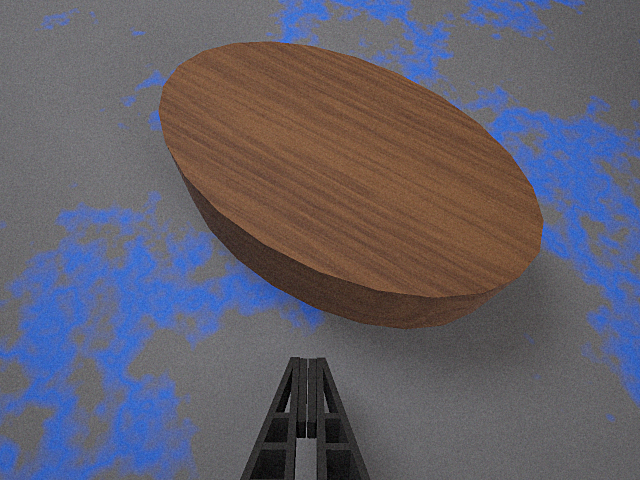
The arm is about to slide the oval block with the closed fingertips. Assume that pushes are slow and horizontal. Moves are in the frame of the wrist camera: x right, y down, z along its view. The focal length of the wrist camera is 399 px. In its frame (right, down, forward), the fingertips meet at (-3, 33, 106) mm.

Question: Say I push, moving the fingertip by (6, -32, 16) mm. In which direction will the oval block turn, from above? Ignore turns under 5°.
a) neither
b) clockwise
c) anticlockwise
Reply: a

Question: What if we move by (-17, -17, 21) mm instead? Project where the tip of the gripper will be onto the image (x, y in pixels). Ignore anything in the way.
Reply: (254, 290)

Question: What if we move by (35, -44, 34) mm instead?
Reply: (410, 210)

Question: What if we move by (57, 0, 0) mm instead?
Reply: (522, 365)

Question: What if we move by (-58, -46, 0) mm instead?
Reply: (88, 191)

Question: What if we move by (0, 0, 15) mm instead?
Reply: (309, 350)

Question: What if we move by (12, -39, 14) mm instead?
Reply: (348, 219)

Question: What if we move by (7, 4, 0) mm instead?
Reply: (333, 382)
